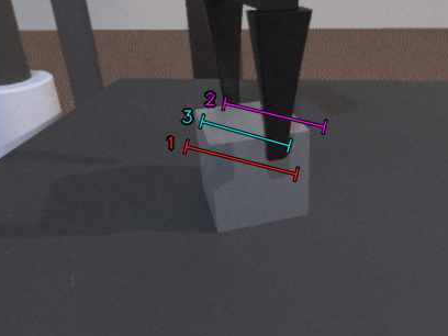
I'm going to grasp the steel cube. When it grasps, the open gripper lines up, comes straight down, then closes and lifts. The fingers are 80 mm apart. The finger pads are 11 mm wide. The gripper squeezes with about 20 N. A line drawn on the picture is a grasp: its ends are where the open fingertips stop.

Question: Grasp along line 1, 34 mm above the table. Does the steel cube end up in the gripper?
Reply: No
